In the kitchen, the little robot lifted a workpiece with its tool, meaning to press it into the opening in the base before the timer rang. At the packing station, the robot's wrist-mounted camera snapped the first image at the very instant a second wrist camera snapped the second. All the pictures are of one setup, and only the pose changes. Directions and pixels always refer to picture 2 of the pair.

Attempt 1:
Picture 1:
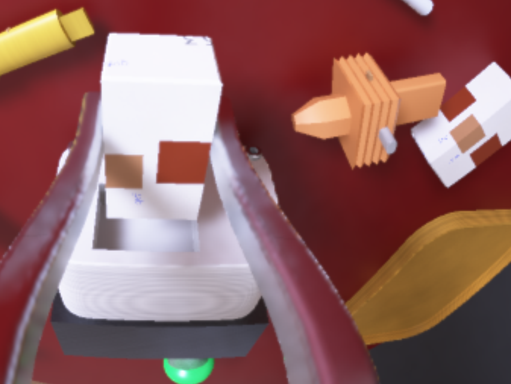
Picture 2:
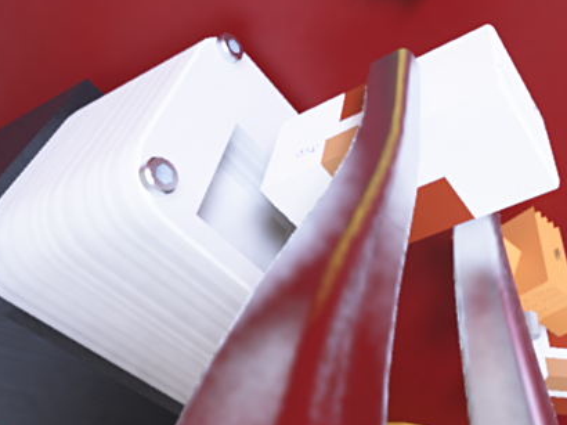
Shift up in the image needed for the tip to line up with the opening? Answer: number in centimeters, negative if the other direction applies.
-0.03
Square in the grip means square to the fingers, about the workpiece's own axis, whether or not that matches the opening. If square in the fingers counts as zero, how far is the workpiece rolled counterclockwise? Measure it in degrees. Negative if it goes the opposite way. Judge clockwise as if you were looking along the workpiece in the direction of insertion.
-0.5
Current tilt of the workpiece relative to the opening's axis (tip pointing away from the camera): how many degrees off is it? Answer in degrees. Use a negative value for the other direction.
-0.1
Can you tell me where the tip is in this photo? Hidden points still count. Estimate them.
x=308, y=196
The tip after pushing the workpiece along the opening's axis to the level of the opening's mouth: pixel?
x=277, y=210

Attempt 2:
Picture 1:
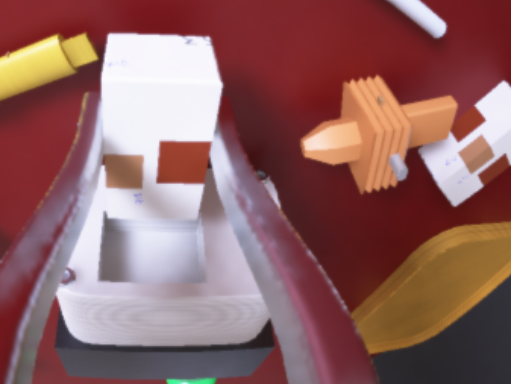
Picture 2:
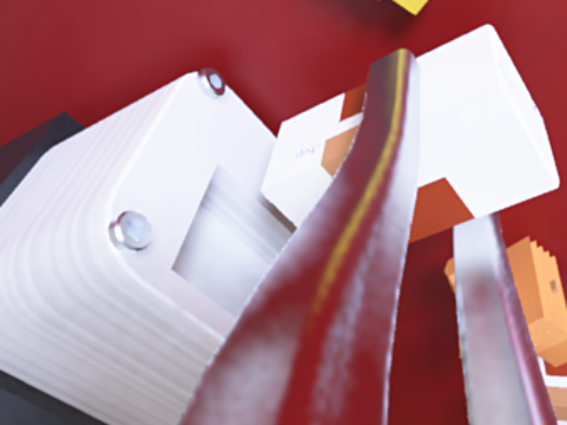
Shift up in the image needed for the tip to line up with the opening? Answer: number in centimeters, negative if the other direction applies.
-0.75
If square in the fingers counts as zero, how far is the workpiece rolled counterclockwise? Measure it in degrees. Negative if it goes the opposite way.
0.0
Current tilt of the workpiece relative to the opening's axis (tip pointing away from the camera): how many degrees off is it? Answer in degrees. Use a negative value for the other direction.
0.0
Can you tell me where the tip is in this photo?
x=308, y=196
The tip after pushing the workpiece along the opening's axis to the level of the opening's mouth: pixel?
x=264, y=215

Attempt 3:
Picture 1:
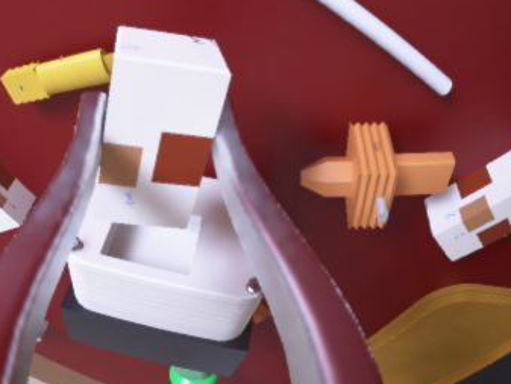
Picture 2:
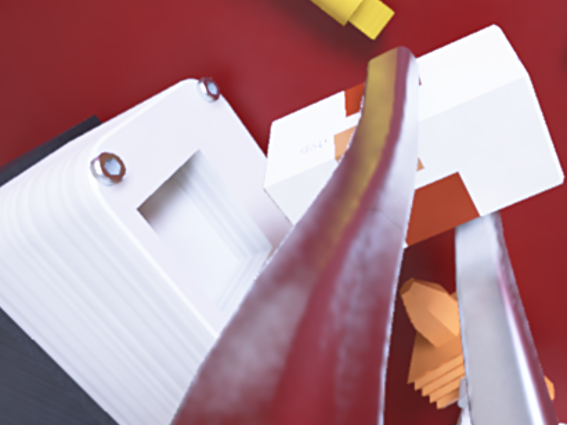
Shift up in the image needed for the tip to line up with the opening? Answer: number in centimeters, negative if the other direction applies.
0.14
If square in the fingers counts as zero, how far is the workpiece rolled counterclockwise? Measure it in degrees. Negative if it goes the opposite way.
0.6
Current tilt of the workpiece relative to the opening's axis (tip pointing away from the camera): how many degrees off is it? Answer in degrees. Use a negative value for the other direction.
-11.6
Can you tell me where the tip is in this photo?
x=300, y=200
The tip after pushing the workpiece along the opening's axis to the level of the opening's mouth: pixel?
x=183, y=250

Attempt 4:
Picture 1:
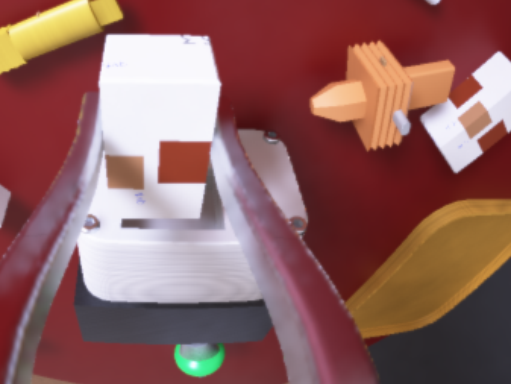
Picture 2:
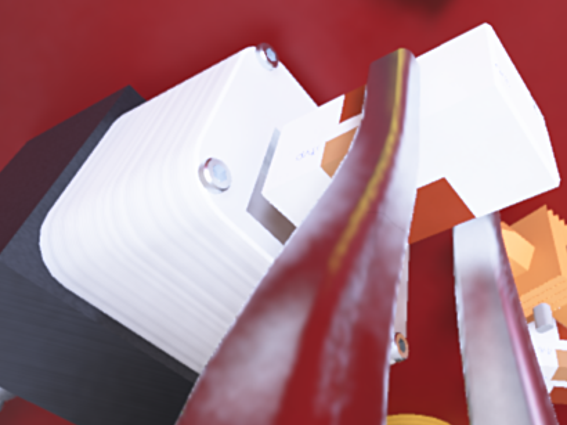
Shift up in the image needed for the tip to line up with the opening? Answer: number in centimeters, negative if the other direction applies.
-0.23
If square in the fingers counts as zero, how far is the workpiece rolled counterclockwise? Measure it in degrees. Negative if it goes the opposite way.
0.0
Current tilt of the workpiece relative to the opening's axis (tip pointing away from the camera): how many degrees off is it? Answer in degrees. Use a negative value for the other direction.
1.1
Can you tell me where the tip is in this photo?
x=311, y=198
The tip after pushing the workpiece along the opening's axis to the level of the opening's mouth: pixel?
x=286, y=208

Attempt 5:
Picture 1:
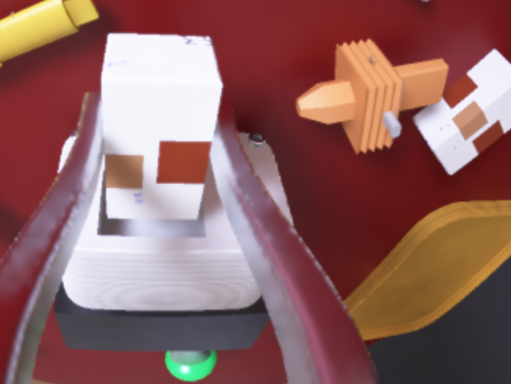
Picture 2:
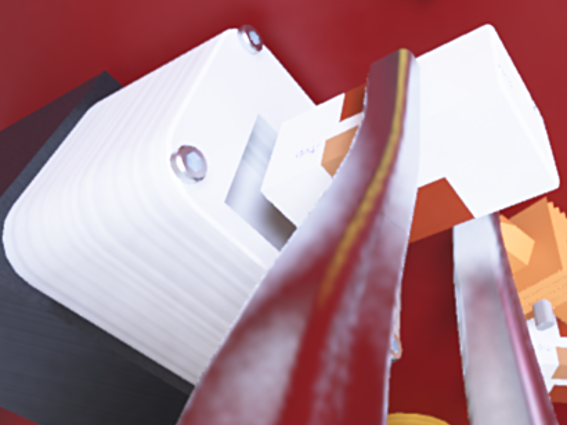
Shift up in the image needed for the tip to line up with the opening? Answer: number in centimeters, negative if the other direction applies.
0.00
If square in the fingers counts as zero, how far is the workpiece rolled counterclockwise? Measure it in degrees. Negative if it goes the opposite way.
0.0
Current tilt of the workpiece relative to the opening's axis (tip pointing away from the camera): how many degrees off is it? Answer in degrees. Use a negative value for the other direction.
0.0
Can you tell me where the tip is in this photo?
x=308, y=196
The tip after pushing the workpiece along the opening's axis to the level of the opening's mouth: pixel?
x=293, y=203
